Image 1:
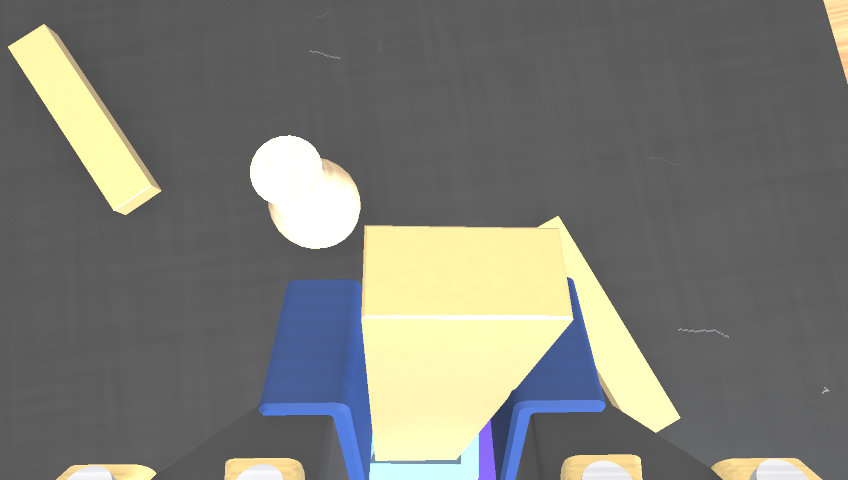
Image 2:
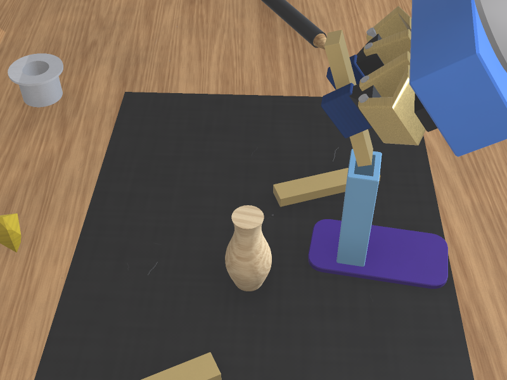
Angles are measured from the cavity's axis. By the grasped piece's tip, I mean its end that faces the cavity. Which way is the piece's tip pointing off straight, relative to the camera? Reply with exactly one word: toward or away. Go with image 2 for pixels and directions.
toward
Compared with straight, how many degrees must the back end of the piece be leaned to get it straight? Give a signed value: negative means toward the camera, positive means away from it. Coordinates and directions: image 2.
-4°
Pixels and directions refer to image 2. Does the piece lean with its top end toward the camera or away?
away
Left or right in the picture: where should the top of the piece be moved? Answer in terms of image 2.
Right
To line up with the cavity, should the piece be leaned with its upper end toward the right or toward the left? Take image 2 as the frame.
Its upper end should be leaned toward the right.
